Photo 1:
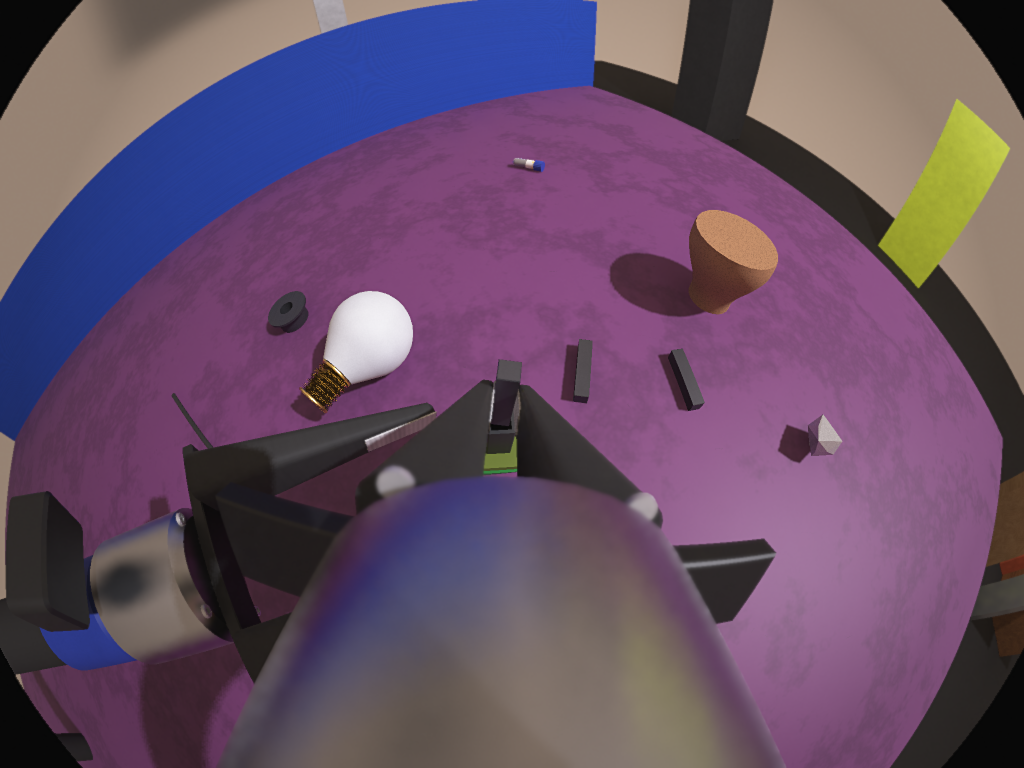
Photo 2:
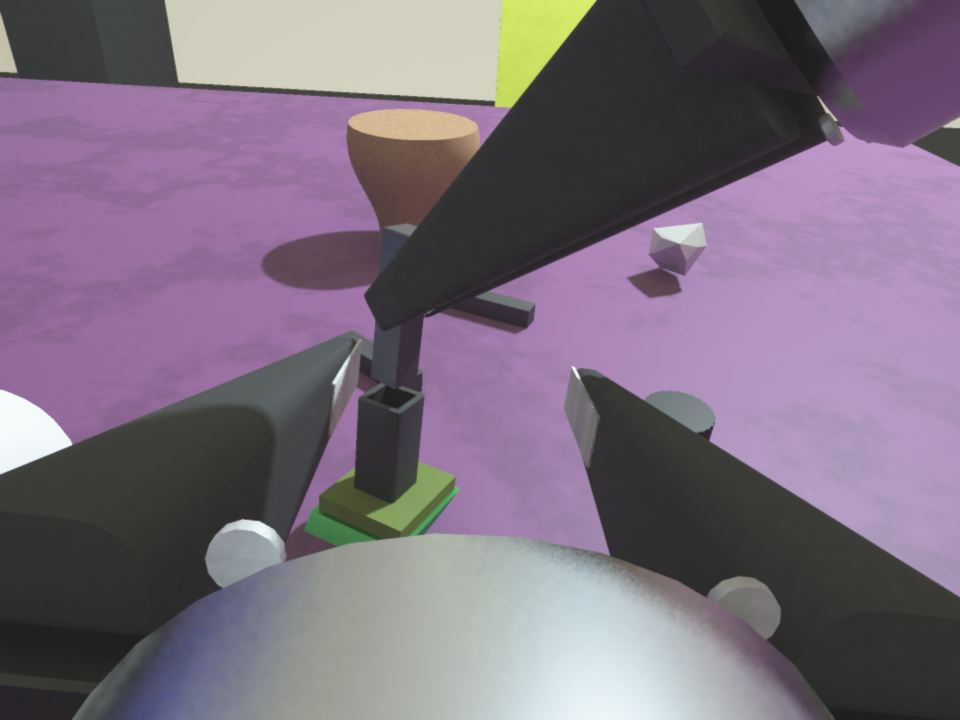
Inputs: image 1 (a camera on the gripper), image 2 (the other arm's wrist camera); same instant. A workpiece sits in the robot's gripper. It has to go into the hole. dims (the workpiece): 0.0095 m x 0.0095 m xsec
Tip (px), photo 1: (500, 416)
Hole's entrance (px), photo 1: (500, 420)
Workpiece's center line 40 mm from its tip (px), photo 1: (508, 376)
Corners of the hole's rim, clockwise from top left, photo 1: (489, 411), (510, 410), (512, 429), (491, 430)
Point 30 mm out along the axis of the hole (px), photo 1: (505, 392)
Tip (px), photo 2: (393, 379)
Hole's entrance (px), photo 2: (392, 396)
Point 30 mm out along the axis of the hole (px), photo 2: (399, 301)
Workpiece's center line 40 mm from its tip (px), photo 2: (406, 246)
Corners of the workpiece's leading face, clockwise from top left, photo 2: (370, 378), (393, 369), (416, 380), (394, 390)
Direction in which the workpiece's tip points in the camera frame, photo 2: [-0.14, 0.90, 0.41]
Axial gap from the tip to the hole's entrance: 6.1 mm
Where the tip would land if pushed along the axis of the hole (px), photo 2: (392, 397)
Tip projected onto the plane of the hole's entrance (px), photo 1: (499, 421)

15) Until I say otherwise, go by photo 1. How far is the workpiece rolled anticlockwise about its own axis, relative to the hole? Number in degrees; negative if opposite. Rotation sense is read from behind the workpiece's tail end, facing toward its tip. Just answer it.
-10.4

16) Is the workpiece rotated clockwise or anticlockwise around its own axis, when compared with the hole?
Clockwise

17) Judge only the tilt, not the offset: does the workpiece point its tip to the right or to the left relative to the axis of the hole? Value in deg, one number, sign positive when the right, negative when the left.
-1.1
